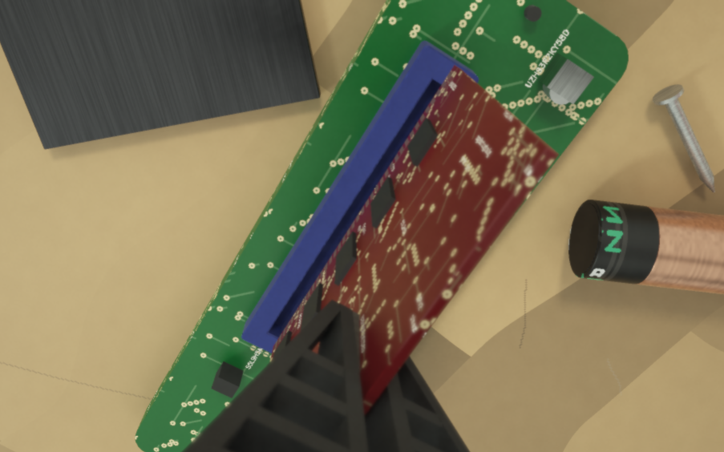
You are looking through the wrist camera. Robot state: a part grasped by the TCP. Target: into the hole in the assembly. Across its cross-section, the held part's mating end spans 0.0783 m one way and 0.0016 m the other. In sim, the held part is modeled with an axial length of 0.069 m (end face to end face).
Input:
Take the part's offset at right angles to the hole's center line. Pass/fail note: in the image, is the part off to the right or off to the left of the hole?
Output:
Off to the right

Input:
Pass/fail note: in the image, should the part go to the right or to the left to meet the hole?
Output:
To the left

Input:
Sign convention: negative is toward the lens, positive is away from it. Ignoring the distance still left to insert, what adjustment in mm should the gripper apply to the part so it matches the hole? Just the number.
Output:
7

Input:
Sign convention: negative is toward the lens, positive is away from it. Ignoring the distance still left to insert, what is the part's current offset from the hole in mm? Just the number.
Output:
-7

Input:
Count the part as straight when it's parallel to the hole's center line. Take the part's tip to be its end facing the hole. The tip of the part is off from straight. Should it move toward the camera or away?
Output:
toward

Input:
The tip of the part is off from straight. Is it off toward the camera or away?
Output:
away

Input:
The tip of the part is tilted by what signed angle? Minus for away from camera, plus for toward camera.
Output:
-3°
